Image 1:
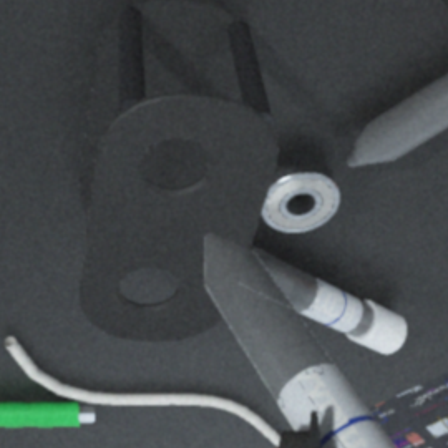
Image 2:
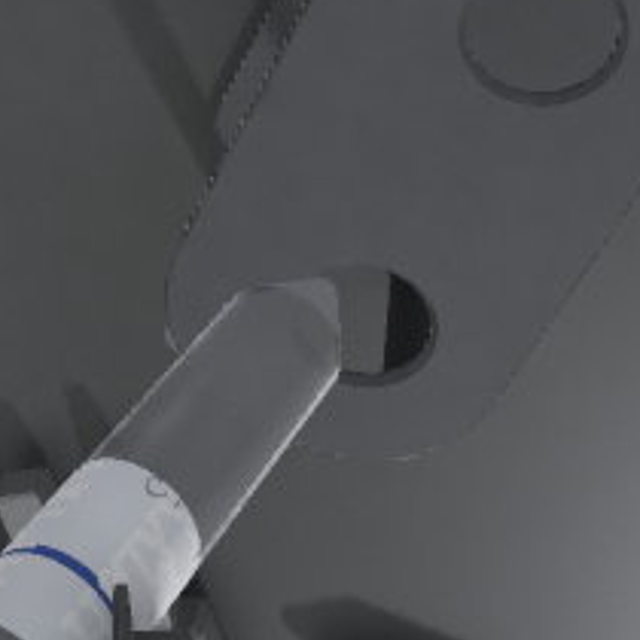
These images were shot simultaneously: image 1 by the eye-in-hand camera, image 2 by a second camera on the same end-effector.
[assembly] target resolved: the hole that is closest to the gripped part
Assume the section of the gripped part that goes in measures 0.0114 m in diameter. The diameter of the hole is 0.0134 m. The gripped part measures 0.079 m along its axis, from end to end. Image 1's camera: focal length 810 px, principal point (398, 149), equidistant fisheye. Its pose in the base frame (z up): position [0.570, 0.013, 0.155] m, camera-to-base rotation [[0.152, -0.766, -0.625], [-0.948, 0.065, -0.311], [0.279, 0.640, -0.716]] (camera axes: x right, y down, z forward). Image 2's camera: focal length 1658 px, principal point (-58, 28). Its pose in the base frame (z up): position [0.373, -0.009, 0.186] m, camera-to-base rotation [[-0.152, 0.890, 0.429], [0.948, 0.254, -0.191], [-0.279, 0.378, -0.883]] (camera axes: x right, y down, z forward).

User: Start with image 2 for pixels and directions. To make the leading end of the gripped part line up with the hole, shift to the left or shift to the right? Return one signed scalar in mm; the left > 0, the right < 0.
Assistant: -4.1
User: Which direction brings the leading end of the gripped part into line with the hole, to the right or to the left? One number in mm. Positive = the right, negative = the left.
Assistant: 4.1
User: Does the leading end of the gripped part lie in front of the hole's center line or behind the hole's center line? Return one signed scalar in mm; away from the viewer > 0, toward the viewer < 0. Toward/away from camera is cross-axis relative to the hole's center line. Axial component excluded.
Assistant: -9.9
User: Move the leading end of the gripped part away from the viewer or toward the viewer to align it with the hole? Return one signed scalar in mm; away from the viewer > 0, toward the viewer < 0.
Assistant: 9.9
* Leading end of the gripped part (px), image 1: (210, 238)
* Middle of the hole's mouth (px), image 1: (175, 167)
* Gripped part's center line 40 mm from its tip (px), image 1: (311, 391)
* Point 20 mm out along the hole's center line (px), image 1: (185, 242)
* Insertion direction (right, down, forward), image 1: [-0.28, -0.64, 0.72]
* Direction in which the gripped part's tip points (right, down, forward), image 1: [-0.55, -0.55, 0.63]
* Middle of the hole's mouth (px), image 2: (362, 325)
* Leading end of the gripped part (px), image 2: (322, 291)
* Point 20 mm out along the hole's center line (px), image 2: (350, 443)
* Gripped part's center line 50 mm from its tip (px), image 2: (61, 610)
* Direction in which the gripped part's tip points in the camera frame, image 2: [0.55, -0.33, 0.77]
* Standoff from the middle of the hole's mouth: 10.8 mm
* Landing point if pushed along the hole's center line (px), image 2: (330, 235)
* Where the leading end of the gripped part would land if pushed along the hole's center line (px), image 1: (204, 199)
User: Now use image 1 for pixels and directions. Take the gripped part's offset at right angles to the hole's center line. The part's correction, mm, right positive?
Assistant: -4.8 mm
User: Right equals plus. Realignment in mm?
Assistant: -4.8 mm
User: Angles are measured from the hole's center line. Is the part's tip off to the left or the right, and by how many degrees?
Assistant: The left, 17°
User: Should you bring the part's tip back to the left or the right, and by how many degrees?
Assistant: The right, 17°
